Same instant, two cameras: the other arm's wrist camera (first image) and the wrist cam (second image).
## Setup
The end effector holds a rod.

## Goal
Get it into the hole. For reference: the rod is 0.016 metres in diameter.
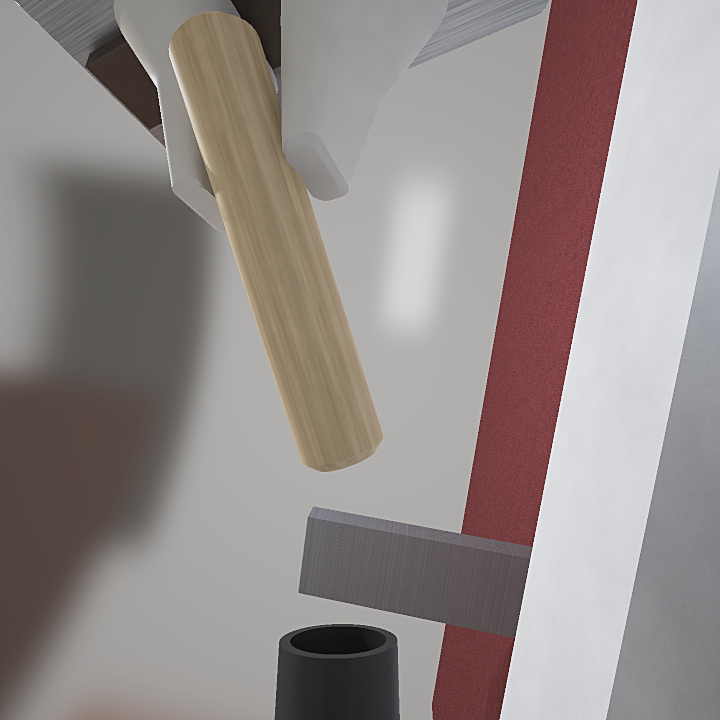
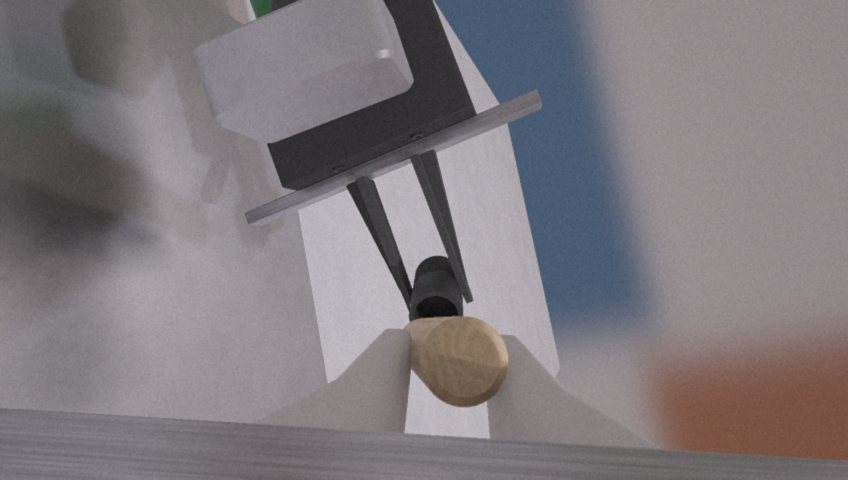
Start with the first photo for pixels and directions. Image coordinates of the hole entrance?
(338, 638)
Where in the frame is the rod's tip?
(346, 457)
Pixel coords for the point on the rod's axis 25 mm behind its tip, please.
(305, 330)
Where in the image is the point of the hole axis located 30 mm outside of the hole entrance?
(341, 465)
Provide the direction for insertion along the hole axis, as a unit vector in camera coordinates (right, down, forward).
[0.00, 0.94, -0.35]
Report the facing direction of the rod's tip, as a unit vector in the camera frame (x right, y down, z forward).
[0.30, 0.95, 0.05]
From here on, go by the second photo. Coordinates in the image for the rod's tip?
(422, 343)
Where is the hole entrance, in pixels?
(436, 316)
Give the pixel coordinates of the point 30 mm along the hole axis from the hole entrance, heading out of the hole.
(433, 359)
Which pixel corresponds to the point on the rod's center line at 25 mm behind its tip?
(431, 347)
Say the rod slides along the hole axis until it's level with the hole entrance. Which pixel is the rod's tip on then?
(426, 301)
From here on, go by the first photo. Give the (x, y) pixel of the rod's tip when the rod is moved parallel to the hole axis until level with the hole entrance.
(343, 651)
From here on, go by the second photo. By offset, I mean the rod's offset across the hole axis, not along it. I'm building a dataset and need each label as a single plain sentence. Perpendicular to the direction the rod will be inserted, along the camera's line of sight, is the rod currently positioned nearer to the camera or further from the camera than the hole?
It is positioned nearer to the camera.
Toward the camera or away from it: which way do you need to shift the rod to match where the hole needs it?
Away
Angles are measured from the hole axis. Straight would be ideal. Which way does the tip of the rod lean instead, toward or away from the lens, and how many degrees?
Away from the lens, 28°
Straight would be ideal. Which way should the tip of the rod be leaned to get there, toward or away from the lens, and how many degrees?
Toward the lens, 28°
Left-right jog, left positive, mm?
-4 mm
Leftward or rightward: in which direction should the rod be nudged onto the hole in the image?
Rightward
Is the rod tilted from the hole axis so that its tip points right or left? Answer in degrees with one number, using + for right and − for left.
-6
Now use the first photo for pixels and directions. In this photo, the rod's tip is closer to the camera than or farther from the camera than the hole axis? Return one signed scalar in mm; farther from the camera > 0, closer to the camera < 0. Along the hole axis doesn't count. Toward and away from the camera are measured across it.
-7
